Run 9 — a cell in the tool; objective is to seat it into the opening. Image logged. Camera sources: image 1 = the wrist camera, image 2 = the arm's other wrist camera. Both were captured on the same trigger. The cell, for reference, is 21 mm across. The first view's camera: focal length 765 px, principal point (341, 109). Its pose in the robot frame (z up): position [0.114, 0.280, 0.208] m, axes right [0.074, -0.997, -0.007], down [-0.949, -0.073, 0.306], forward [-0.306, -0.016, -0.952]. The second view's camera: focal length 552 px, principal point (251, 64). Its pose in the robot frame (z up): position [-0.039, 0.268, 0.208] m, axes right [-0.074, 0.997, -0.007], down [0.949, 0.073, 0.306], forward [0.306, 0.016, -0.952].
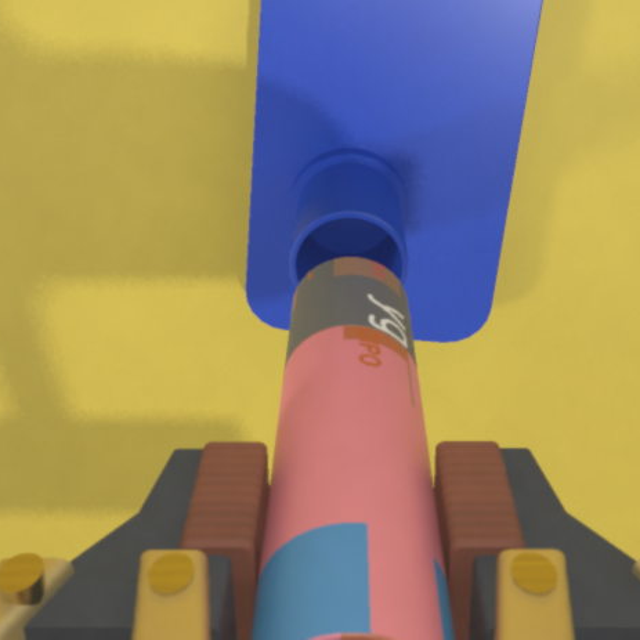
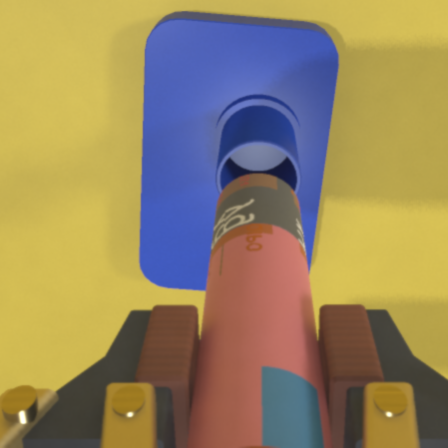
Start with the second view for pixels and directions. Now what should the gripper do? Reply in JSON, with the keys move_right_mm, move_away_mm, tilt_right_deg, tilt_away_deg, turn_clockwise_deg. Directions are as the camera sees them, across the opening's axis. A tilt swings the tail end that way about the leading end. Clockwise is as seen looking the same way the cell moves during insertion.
{"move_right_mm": 0.2, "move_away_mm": 0.0, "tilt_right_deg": 0, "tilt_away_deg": 0, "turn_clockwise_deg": 0}
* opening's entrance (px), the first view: (348, 266)
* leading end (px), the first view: (350, 307)
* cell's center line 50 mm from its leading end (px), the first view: (351, 540)
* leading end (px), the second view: (257, 209)
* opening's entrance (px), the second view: (258, 180)
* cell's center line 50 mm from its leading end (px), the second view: (259, 378)
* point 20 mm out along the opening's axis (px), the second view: (258, 221)
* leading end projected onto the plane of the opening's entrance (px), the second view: (257, 180)
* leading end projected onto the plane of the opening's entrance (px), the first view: (350, 266)

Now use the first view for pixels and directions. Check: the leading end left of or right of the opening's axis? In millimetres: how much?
0 mm

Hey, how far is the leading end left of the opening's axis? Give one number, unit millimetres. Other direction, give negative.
0
